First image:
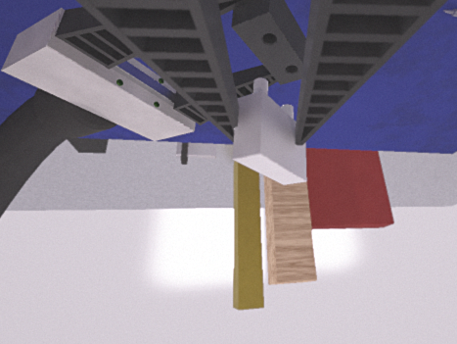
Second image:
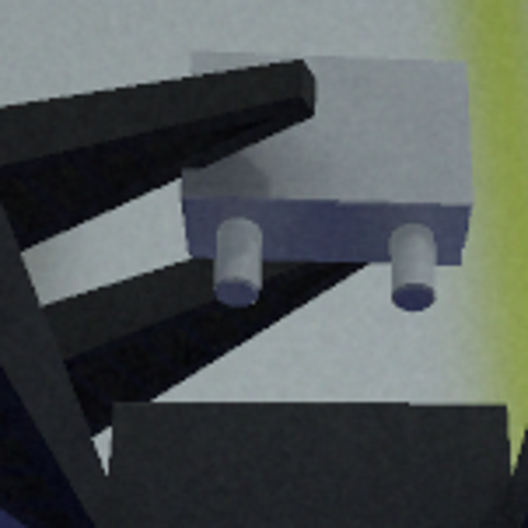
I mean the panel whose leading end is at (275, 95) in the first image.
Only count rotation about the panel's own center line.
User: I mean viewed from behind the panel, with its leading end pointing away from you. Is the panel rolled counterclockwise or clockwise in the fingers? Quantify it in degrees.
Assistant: 30° counterclockwise
